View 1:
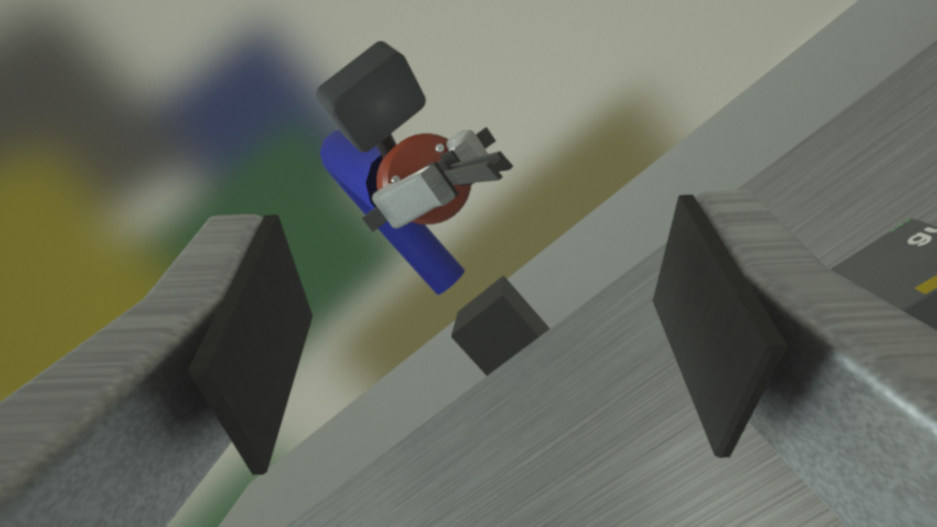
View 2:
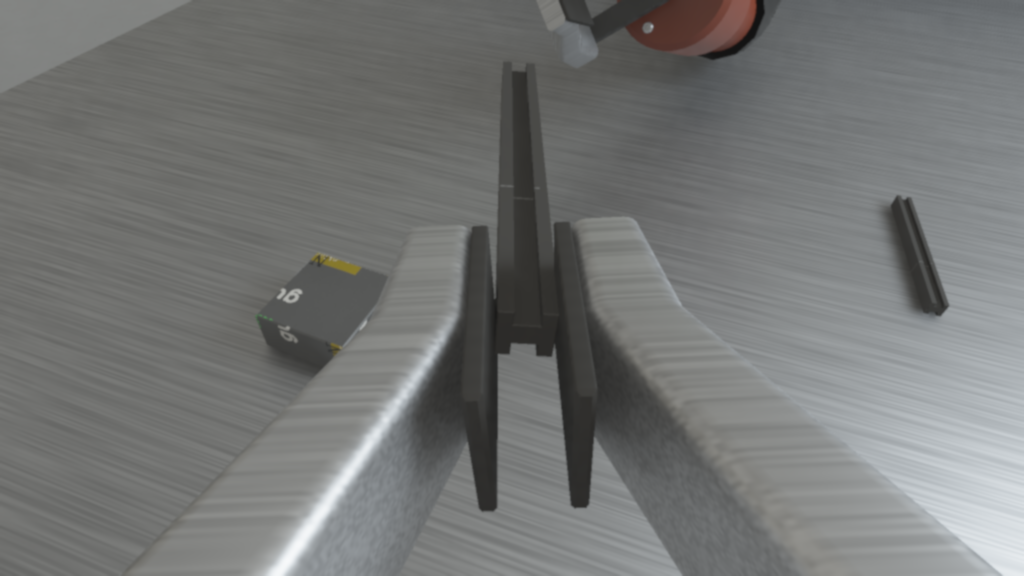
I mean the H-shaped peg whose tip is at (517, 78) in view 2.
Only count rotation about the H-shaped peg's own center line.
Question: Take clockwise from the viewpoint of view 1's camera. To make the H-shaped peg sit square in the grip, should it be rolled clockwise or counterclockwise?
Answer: clockwise
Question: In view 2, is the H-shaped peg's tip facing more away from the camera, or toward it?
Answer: away
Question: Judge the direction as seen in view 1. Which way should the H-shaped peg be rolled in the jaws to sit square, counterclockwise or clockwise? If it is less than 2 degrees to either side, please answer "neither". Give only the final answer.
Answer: clockwise
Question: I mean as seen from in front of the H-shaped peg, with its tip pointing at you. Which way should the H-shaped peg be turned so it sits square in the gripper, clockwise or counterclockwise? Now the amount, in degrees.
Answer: clockwise, 7 degrees
